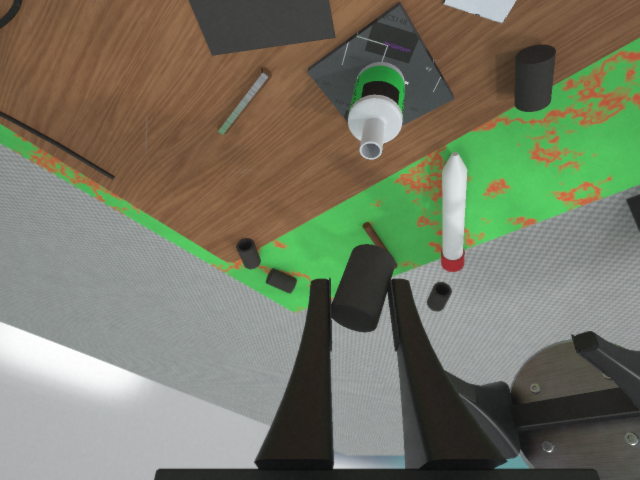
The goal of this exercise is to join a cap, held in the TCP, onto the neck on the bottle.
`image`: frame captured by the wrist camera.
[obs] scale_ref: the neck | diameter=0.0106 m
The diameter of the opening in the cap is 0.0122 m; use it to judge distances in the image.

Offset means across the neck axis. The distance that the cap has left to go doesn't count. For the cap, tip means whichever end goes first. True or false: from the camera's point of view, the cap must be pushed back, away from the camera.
False
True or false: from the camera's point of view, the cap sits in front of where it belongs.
False
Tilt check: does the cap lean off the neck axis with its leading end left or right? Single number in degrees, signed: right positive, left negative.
10
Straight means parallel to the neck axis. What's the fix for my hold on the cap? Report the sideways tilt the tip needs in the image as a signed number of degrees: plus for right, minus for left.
-10°
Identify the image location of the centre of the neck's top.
(370, 150)
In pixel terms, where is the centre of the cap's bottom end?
(373, 258)
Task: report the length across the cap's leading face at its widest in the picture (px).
45
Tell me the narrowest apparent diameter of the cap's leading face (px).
26
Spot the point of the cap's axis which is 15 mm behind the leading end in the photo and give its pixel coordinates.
(362, 290)
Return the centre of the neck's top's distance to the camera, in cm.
19.1 cm
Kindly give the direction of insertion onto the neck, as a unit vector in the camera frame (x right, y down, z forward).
[0.17, -0.78, 0.60]
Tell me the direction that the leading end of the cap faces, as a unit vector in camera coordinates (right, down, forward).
[0.34, -0.75, 0.57]
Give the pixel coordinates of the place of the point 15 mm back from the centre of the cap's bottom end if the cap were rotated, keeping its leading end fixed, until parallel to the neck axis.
(369, 292)
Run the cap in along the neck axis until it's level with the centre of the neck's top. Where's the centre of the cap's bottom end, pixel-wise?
(384, 155)
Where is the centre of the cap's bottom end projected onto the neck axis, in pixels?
(355, 253)
